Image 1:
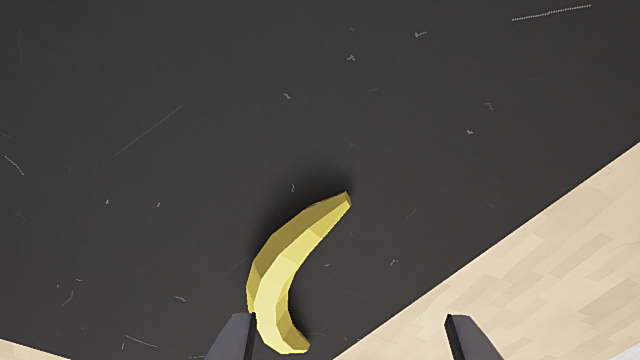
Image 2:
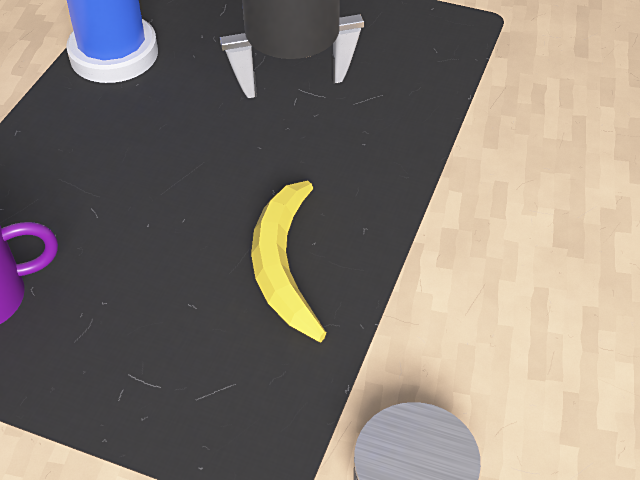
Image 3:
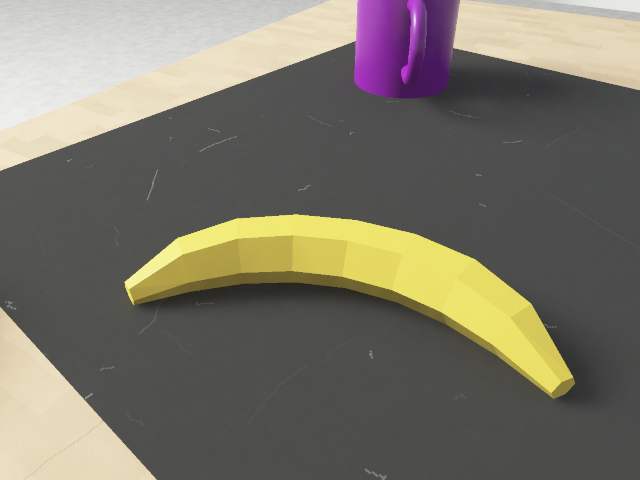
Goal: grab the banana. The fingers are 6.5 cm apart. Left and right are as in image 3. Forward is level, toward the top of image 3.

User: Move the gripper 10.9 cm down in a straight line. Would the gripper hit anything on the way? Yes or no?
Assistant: Yes
